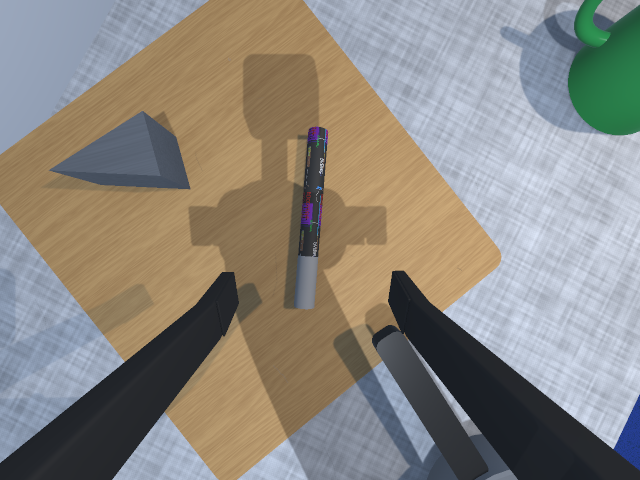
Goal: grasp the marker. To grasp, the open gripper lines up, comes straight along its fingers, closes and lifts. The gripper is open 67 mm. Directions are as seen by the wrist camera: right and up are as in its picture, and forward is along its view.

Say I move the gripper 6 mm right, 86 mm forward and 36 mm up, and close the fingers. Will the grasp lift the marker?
Yes.

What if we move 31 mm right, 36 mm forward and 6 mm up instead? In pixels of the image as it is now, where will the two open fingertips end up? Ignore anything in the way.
[310, 266] and [425, 265]

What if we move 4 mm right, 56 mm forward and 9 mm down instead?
[271, 285] and [372, 284]

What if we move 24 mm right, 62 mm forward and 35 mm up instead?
[301, 219] and [398, 219]

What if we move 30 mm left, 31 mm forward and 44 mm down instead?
[201, 355] and [321, 353]
